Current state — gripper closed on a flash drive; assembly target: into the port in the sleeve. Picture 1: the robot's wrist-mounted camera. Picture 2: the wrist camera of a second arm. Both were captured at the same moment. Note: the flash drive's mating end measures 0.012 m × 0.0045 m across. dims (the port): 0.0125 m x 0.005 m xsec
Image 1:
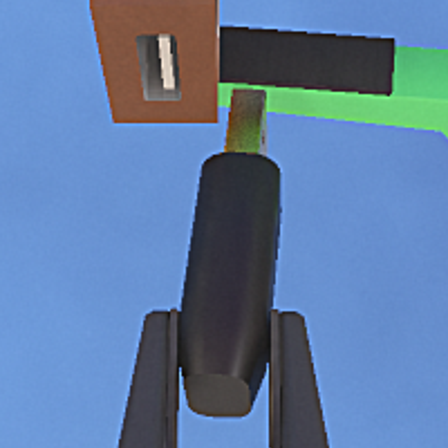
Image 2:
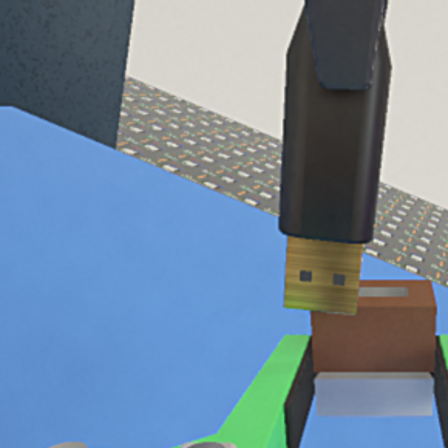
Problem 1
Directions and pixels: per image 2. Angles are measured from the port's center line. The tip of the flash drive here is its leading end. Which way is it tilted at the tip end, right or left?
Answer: left
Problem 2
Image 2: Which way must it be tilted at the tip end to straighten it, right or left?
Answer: right
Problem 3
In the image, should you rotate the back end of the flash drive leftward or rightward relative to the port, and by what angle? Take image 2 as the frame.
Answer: Leftward, 7°
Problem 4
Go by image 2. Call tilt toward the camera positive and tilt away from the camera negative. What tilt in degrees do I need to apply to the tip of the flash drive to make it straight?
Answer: -5°
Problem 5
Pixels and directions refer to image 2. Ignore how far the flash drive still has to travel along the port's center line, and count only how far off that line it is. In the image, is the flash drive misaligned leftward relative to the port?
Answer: Yes
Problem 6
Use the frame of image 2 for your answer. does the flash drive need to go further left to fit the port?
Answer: no
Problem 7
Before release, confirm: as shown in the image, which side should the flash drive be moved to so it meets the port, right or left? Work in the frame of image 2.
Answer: Right
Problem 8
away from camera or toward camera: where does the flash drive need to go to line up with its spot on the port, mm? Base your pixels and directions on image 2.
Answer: away from camera, 11 mm
